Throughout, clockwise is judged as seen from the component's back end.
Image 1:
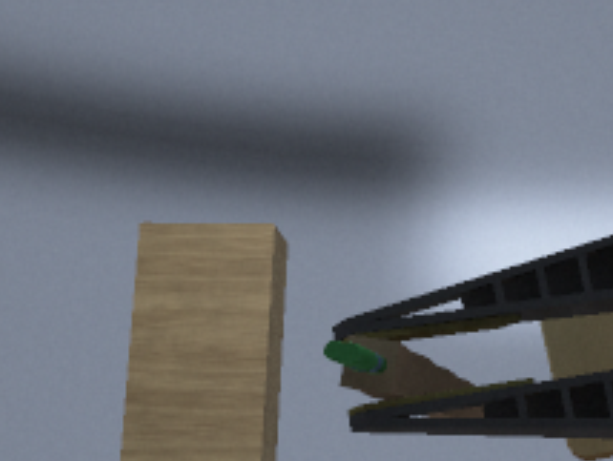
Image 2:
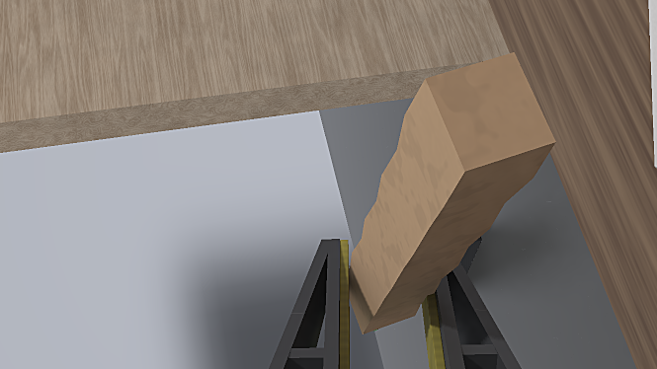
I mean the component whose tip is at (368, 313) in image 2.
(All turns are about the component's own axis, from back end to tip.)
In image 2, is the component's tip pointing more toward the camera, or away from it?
Away
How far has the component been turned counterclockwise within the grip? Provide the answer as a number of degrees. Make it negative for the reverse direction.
19.3
